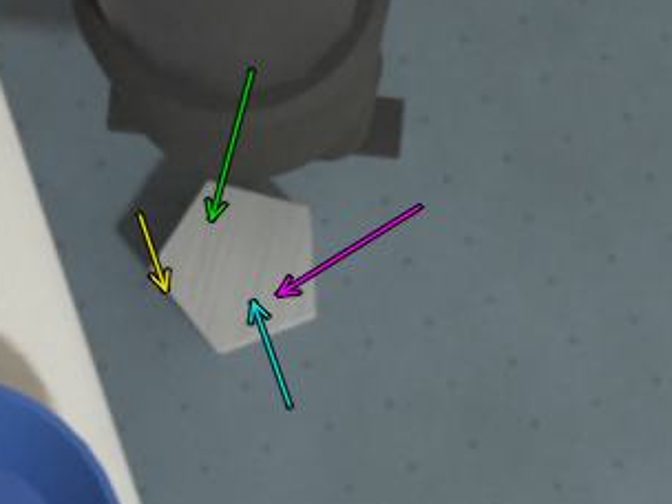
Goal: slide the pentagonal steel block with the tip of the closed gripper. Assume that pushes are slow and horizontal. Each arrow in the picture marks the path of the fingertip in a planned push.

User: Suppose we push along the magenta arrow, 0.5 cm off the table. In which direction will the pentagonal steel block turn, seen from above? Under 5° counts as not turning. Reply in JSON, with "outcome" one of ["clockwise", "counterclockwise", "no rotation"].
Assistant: {"outcome": "clockwise"}

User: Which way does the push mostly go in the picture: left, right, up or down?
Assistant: left

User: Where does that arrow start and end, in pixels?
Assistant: From [420, 206] to [279, 294]
